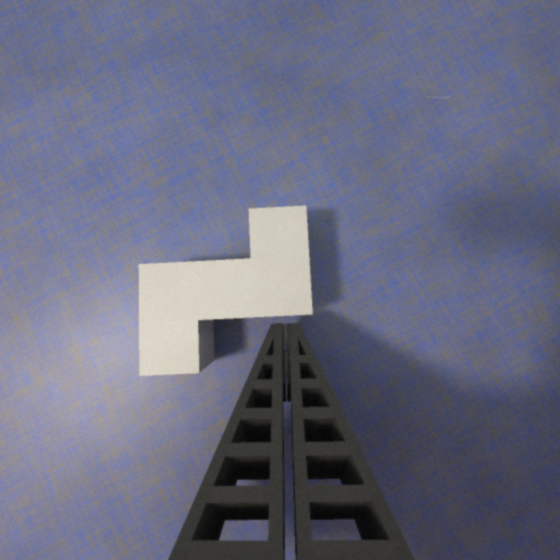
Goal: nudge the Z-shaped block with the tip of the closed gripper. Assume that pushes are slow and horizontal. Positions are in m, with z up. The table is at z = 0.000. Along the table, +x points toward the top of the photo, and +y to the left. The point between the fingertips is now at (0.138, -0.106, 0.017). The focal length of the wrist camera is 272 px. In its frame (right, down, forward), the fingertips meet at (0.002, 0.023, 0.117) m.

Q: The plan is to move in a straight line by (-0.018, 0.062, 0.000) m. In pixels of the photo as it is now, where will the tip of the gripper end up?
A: (141, 376)

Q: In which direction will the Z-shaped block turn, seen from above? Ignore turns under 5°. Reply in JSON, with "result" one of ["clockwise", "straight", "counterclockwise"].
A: {"result": "clockwise"}
